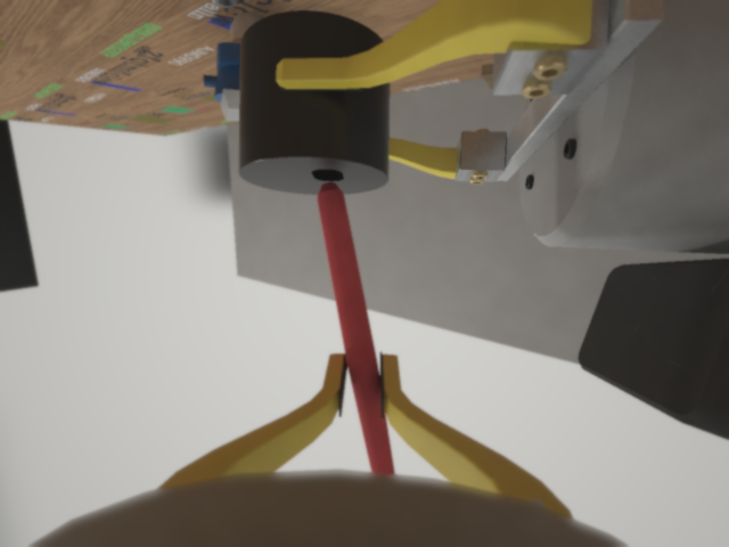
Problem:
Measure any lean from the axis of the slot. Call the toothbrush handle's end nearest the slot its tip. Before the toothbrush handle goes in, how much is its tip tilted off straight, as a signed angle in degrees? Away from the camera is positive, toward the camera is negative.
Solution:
+15°
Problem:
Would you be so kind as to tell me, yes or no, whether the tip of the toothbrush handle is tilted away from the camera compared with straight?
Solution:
Yes
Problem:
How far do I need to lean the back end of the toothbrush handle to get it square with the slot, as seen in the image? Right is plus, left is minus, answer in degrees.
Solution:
-11°
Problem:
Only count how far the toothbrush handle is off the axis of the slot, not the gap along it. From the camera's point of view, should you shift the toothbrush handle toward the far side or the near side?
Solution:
The near side
